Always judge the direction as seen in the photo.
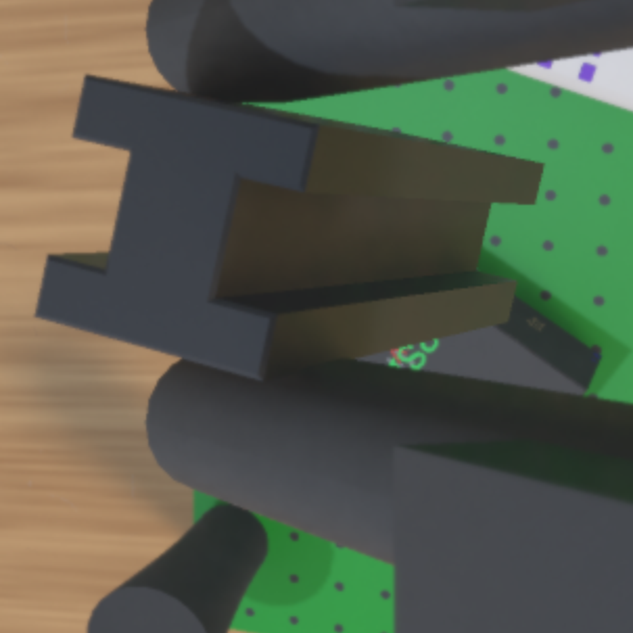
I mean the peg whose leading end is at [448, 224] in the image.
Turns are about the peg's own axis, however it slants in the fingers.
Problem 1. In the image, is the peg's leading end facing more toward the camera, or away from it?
away
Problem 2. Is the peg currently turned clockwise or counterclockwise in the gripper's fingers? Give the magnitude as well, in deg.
clockwise, 13°
